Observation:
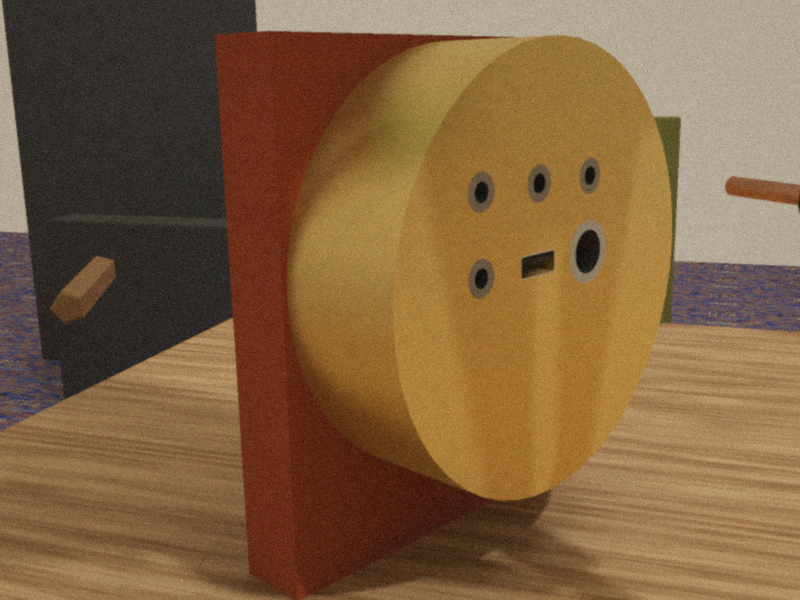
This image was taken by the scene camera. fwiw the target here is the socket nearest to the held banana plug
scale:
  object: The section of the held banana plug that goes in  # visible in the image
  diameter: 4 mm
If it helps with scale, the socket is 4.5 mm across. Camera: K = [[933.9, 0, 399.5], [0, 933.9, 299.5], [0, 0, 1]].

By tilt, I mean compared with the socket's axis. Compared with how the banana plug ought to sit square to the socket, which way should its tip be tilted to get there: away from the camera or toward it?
Toward it
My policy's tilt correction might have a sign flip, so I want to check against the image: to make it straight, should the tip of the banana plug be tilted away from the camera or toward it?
The tip should be tilted toward the camera.
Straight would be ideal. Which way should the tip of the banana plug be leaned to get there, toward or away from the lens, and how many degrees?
Toward the lens, 7°
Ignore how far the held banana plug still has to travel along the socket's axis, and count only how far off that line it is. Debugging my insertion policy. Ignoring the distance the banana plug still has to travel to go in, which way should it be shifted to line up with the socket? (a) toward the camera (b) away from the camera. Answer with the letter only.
b
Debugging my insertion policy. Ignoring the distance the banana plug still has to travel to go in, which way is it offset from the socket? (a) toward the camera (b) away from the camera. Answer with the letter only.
a
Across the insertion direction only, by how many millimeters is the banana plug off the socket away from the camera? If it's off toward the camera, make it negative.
-0.9 mm
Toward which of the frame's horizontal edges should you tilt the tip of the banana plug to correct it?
Toward the bottom edge
